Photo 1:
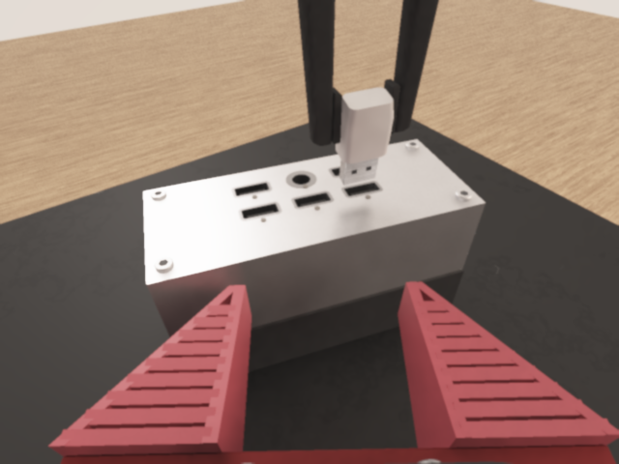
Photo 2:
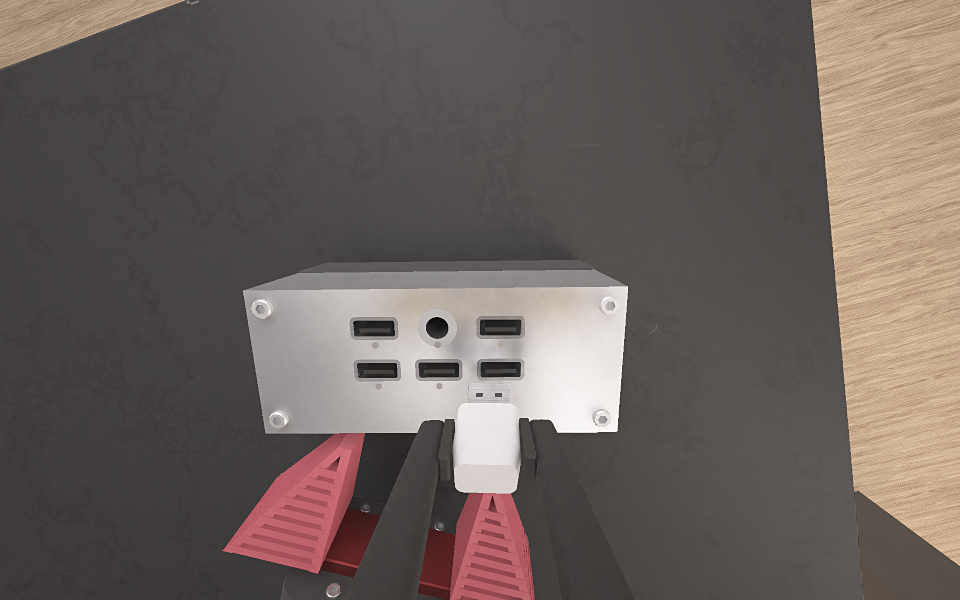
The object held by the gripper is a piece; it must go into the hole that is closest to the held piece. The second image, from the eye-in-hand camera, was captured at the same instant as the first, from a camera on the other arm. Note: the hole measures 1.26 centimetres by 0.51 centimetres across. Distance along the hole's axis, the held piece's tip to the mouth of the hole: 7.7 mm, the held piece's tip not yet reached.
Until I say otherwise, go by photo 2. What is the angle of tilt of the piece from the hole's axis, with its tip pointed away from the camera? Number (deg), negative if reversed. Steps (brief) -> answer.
If it were straight, the piece would be seen about 26° from end-on
It's seen about 36° from end-on
Its tail end leans 36 - 26 = 10° further from the camera, so its tip points nearer to the camera
Answer: -10
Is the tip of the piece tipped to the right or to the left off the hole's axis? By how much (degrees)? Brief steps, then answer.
Tip at (489, 389)
30 mm back along its center line: (485, 471)
If it were straight, that would be at (490, 452)
The difference has a component of 6.3 px to the left
At about 4.57 px/mm, that's 6.3 / 4.57 = 1.4 mm
Its tail end leans asin(1.4 / 30) = 3° that way, so its tip points to the right
Answer: Right, 3°
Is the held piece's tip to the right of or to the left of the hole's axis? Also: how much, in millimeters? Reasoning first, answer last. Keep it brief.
Tip at (489, 389), hole at (500, 369)
Gap along the axis ≈ 7.7 mm
Pushed straight in, it lands at (489, 378)
Its miss has a component of 12.0 px to the left
Scale that way ≈ 3.19 px/mm
Offset = 12.0 / 3.19 = 3.8 mm
Answer: Left, 3.8 mm
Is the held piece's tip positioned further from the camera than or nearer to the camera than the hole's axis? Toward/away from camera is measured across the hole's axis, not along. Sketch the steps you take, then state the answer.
Photo 2: tip at (489, 389), hole at (500, 369)
Photo 1: tip at (357, 177), hole at (362, 189)
Let g be the gap along the axis, d the offset away from photo 2's camera, and s the offset to the right in photo 2
s ≈ -3.7 mm
In photo 2 it looks 5.3 mm out along the axis: 0.4 g + 0.92 d + 0.04 s = 5.3
In photo 1 it looks 3.9 mm out along the axis: 0.81 g - 0.51 d + 0.29 s = 3.9
Solving: g = 7.7 mm, d = 2.6 mm
Answer: Further
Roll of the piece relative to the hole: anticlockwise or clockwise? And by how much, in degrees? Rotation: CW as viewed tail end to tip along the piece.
0°
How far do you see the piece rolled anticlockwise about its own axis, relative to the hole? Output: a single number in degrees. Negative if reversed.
0
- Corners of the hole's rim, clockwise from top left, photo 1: (343, 188), (374, 182), (380, 189), (348, 196)
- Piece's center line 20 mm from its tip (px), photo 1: (363, 131)
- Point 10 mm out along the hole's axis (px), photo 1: (363, 166)
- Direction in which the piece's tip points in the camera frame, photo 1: [0.00, 0.61, 0.79]
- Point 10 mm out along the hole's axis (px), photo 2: (502, 383)
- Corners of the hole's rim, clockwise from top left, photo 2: (480, 362), (520, 361), (520, 377), (480, 377)
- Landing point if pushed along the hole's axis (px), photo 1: (356, 195)
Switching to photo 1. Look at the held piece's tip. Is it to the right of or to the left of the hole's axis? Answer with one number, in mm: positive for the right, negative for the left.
-2.0
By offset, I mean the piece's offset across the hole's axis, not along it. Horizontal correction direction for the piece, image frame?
right
